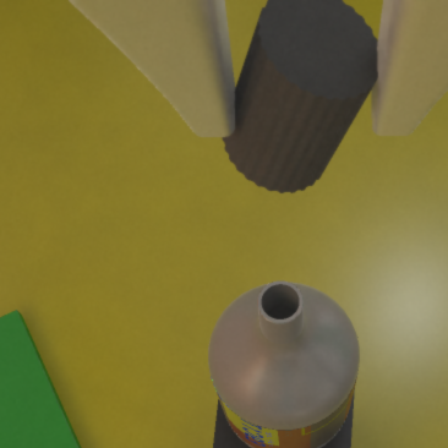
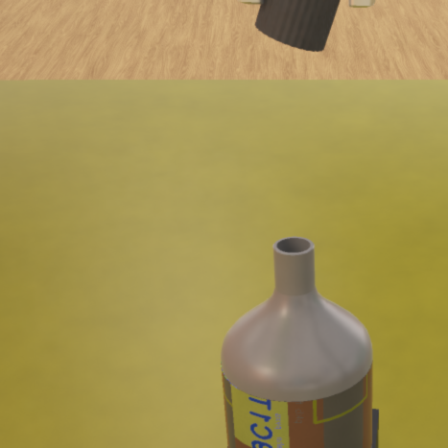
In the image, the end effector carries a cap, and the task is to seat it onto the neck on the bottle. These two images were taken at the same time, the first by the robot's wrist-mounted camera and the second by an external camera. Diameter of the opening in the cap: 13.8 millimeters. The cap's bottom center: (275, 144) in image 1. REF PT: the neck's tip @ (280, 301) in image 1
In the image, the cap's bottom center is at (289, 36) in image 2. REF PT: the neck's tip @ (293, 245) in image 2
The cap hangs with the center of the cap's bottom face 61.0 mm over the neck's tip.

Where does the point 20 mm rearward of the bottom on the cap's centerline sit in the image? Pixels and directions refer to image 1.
(316, 54)
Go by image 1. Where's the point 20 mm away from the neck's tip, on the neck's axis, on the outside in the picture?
(277, 263)
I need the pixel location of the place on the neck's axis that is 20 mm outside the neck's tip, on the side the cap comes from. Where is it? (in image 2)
(291, 181)
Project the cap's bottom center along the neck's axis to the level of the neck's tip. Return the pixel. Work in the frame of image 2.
(296, 245)
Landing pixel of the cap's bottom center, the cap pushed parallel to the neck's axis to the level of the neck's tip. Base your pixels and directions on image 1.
(284, 301)
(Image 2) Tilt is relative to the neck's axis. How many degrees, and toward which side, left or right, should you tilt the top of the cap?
19 degrees, left
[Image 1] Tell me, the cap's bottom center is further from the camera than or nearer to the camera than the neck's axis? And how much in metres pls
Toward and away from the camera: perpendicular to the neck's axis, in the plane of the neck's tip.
Nearer, 0.0001 m
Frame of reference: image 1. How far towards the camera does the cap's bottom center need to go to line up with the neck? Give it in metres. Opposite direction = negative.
-0.0001
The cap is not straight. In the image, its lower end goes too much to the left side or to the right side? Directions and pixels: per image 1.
left
